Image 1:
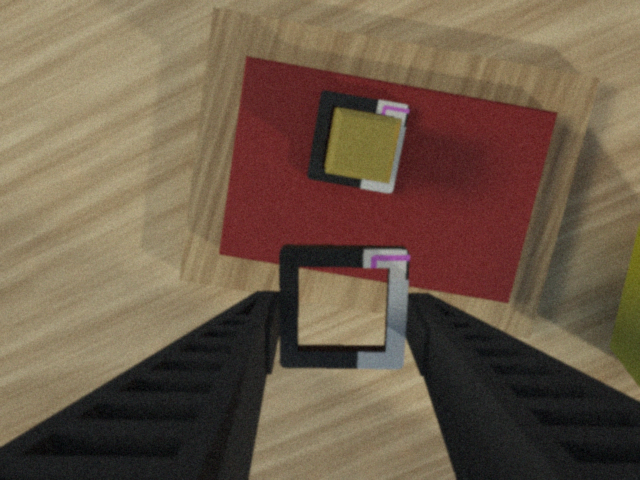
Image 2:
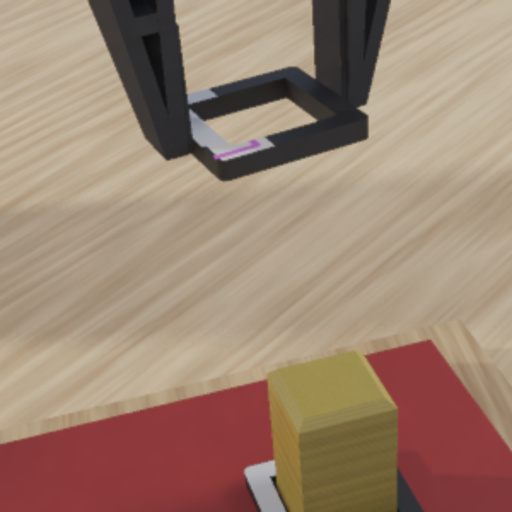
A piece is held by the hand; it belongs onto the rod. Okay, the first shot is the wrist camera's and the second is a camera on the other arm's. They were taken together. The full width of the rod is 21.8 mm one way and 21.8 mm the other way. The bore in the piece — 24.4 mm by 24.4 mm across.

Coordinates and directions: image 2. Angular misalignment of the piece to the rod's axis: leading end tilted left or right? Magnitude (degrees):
1° right

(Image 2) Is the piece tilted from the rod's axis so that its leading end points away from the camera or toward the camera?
toward

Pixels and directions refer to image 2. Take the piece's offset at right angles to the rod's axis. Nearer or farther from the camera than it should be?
farther

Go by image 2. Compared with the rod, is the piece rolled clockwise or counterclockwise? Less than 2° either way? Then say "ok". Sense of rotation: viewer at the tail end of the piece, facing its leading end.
counterclockwise
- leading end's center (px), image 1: (342, 304)
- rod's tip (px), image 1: (364, 146)
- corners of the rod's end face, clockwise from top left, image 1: (342, 114), (395, 123), (385, 177), (332, 168)
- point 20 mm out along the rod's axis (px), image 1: (369, 149)
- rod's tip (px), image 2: (330, 383)
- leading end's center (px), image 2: (261, 131)
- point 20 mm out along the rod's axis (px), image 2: (327, 303)
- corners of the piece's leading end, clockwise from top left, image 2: (157, 123), (296, 85), (372, 139), (222, 184)
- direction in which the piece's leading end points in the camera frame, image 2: [0.07, 0.74, 0.67]
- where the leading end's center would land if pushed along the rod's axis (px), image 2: (273, 278)
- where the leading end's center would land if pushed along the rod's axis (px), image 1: (338, 269)
